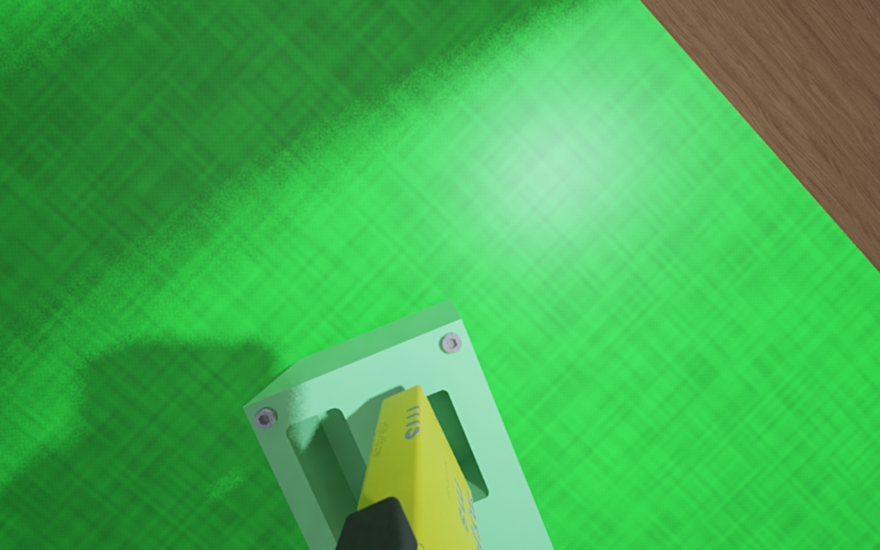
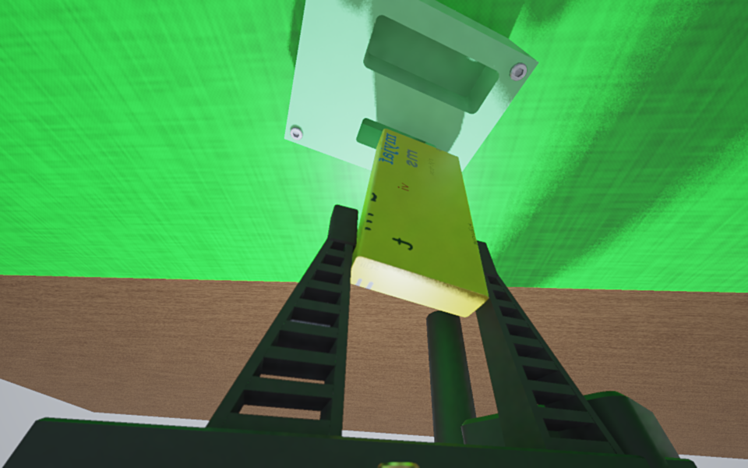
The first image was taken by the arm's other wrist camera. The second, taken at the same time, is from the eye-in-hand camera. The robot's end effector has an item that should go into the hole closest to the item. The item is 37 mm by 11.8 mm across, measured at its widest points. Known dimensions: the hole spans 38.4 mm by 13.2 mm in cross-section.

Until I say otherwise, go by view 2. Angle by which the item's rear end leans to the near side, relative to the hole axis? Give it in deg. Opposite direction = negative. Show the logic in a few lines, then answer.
If it were straight, the item would be seen about 29° from end-on
It's seen about 28° from end-on
Its rear end leans 29 - 28 = 1° to the near side, so its tip points to the far side
Answer: +1
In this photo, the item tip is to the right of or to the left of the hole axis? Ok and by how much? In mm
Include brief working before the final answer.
Tip at (417, 154), hole at (396, 144)
Gap along the axis ≈ 9.9 mm
Pushed straight in, it lands at (416, 143)
Its miss has a component of 20.2 px right
Scale that way ≈ 2.07 px/mm
Offset = 20.2 / 2.07 = 9.8 mm
Answer: 9.8 mm right
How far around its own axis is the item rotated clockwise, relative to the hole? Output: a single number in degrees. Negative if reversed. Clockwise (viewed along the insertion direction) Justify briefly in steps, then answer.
Across its tip, its midline runs from (379, 139) to (453, 167)
Matched to the hole, that would run from (380, 138) to (452, 168)
So it's rolled about 2° counterclockwise
Answer: -2
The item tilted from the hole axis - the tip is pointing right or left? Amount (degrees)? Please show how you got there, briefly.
Tip at (417, 154)
50 mm back along its center line: (416, 226)
If it were straight, that would be at (423, 228)
The difference has a component of 6.1 px left
At about 3.04 px/mm, that's 6.1 / 3.04 = 2.0 mm
Its rear end leans asin(2.0 / 50) = 2° that way, so its tip points right
Answer: 2° right
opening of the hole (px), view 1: (449, 450)
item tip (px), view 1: (427, 448)
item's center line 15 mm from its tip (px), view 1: (428, 489)
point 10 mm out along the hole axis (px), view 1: (452, 471)
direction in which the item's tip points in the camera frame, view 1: [-0.06, -0.12, 0.99]
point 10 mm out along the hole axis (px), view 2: (395, 154)
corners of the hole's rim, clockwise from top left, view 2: (363, 116), (437, 146), (424, 168), (354, 141)
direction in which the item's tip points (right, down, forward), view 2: [0.11, -0.68, 0.72]
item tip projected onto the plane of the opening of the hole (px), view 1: (427, 429)
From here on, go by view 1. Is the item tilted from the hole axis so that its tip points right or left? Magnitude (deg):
1° left
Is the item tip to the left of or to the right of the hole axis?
left
